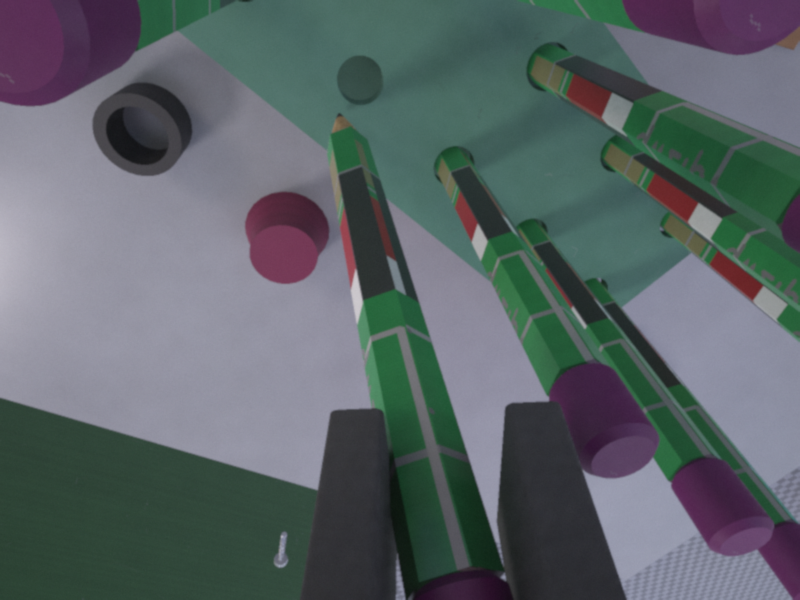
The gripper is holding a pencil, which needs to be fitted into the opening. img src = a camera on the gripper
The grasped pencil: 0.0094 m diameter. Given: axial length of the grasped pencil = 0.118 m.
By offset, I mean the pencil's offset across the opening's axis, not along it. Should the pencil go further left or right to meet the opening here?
right

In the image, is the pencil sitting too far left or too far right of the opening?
Left

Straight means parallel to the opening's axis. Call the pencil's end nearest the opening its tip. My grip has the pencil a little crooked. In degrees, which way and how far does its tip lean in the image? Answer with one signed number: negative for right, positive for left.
4°

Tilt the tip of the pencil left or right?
Right

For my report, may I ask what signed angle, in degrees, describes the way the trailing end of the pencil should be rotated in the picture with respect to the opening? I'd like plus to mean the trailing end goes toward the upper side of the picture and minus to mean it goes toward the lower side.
+8°

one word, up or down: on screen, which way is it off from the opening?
down
